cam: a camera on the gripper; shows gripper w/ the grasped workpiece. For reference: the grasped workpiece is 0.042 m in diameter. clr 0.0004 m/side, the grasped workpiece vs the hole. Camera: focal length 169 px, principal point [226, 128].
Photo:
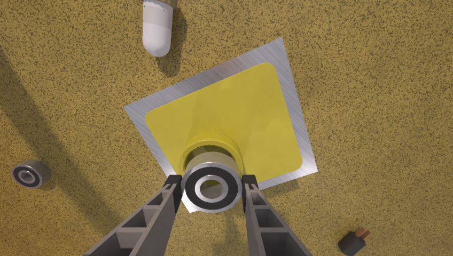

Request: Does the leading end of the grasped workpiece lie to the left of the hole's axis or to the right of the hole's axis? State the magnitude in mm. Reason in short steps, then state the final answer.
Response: Leading end at [212, 176], hole at [210, 169]
Gap along the axis ≈ 10.6 mm
Pushed straight in, it lands at [213, 168]
Its miss has a component of 3.1 px to the right
Scale that way ≈ 1.23 px/mm
Offset = 3.1 / 1.23 = 2.5 mm
=> Right, 2.5 mm
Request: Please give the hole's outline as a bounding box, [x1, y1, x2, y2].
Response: [184, 146, 236, 190]
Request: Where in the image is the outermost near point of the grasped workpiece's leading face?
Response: [216, 152]
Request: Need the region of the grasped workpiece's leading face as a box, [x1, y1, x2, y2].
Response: [185, 151, 240, 198]
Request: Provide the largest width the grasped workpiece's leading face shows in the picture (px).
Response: 56 px
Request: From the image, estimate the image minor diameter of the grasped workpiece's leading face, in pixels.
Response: 47 px
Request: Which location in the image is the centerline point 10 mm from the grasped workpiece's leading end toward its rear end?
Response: [212, 185]
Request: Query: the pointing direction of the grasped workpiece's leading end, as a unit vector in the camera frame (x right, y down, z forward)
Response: [-0.01, -0.34, 0.94]
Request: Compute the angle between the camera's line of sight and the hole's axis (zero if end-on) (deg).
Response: 34 degrees
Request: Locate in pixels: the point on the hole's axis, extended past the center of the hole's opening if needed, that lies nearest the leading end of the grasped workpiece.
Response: [209, 177]
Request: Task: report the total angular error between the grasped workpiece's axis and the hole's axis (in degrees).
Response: 1 degree
